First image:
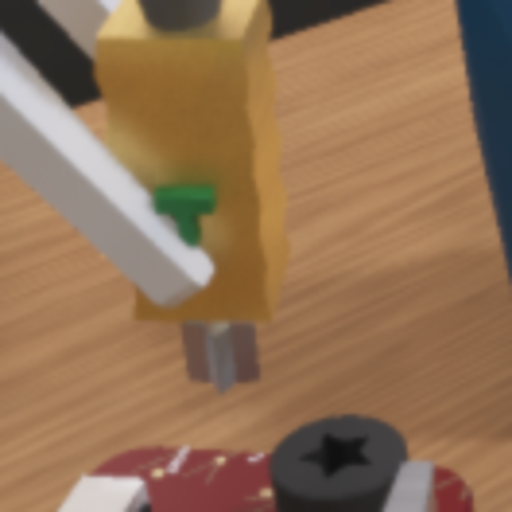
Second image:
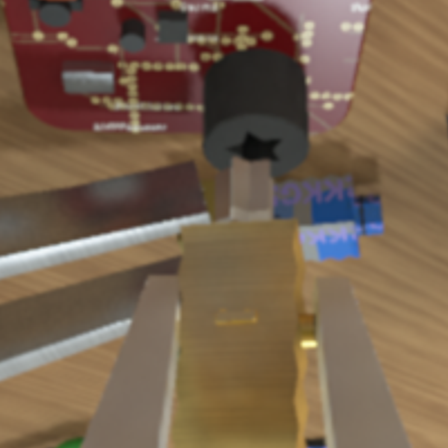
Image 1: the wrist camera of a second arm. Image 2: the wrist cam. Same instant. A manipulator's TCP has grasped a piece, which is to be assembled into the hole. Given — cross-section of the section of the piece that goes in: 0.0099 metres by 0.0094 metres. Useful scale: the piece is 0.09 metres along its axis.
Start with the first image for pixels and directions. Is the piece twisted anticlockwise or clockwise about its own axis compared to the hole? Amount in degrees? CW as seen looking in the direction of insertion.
Anticlockwise, 10°
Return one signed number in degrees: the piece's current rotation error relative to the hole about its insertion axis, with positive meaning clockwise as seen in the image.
-10
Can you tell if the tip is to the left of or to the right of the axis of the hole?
Left
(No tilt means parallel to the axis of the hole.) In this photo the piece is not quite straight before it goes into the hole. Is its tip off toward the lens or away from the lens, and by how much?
Away from the lens, 2°
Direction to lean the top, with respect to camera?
Away from the camera.
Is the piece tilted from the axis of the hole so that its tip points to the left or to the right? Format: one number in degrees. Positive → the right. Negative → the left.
-3
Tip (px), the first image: [226, 374]
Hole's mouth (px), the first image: [337, 454]
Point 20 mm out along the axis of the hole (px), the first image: [320, 334]
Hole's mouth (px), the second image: [255, 149]
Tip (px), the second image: [246, 170]
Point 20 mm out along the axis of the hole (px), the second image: [256, 242]
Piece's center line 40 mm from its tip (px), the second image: [243, 398]
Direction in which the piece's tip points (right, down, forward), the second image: [0.01, -0.92, 0.40]
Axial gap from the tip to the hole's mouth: 14.4 mm
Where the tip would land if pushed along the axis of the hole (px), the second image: [246, 102]
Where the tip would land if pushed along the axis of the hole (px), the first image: [242, 458]
